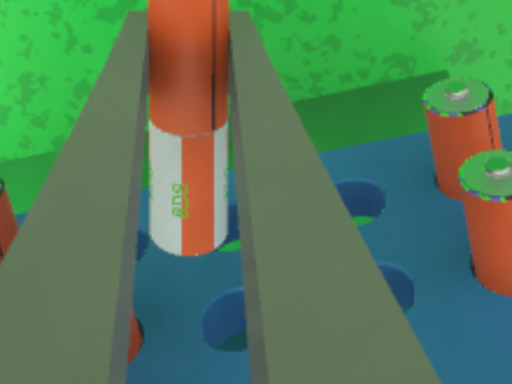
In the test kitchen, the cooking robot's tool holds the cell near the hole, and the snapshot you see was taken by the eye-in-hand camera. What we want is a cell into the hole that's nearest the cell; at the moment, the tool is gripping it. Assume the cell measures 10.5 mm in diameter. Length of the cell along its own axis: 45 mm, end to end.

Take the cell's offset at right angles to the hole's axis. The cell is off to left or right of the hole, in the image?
Left
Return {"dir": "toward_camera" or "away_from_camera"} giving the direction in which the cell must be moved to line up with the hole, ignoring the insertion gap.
{"dir": "toward_camera"}
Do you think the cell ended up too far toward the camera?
No
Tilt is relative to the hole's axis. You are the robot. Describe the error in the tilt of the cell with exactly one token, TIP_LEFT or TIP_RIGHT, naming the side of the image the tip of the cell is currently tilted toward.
TIP_LEFT
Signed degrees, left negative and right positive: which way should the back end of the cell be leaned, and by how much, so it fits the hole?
-13°
